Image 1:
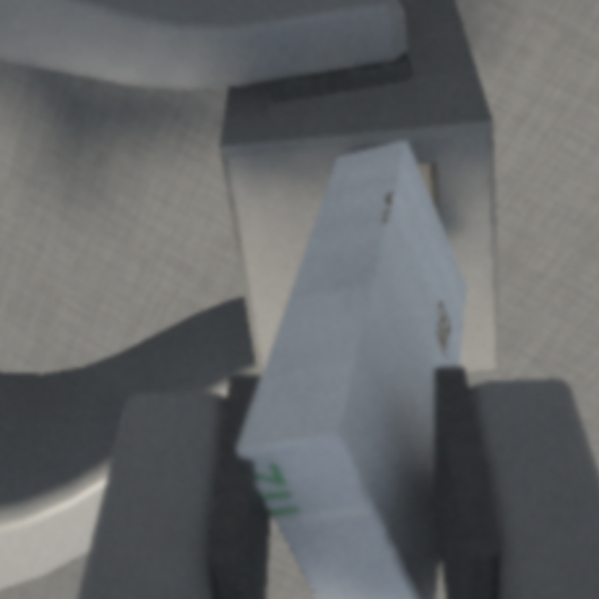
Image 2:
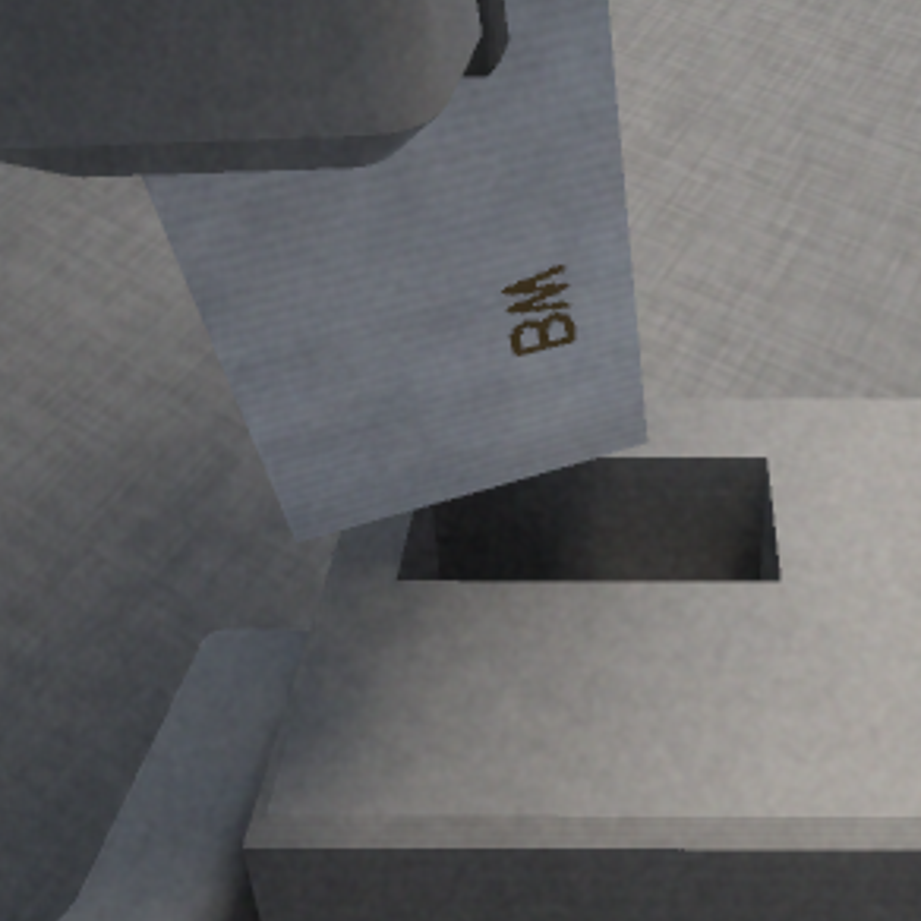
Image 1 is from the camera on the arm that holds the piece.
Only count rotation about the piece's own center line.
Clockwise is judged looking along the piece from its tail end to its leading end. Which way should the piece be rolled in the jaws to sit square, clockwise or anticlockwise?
Clockwise
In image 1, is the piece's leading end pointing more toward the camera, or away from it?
Away
